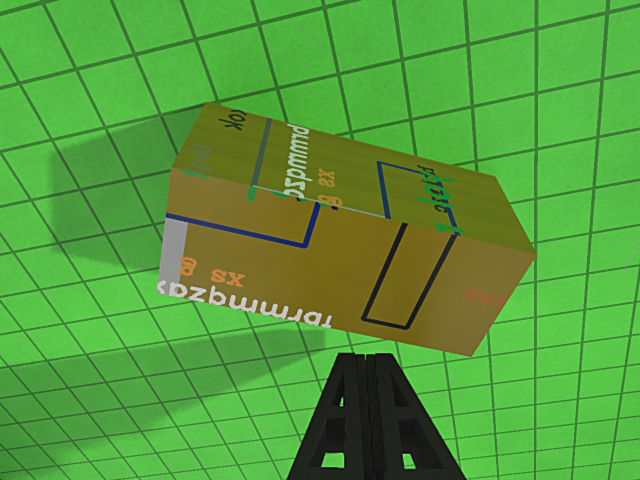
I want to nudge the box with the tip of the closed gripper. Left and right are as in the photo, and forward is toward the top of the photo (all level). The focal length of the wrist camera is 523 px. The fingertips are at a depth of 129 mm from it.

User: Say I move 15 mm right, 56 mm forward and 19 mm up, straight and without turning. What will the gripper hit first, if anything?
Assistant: The box

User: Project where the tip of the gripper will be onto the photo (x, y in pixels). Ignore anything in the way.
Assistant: (484, 216)

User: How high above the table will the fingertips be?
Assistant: 33 mm

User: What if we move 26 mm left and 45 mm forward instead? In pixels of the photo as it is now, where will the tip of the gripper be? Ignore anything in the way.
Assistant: (241, 205)
